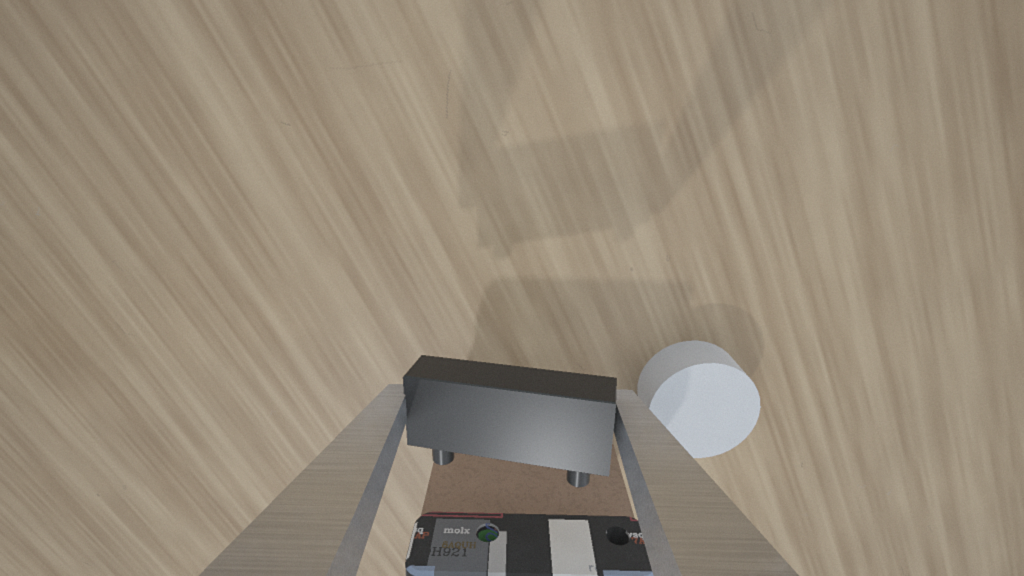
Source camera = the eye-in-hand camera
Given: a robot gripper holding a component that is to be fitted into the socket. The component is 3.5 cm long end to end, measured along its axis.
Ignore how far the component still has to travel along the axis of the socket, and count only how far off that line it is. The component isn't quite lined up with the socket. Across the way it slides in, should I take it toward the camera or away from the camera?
away

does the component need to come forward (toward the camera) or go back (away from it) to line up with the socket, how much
back, 1 mm

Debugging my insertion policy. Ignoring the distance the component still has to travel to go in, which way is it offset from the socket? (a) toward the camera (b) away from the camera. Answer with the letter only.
a

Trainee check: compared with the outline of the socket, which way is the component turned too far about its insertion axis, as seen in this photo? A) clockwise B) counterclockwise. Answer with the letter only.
A

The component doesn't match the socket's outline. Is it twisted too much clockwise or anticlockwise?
clockwise

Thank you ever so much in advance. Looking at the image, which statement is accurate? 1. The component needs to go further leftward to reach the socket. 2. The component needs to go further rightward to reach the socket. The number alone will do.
2

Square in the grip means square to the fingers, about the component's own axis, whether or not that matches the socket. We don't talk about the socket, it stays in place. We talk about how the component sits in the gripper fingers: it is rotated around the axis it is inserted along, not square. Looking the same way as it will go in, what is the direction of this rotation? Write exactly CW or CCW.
CW

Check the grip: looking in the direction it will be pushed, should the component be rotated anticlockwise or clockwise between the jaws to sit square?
It should be rotated anticlockwise between the jaws.

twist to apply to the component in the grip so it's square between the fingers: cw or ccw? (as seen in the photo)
ccw
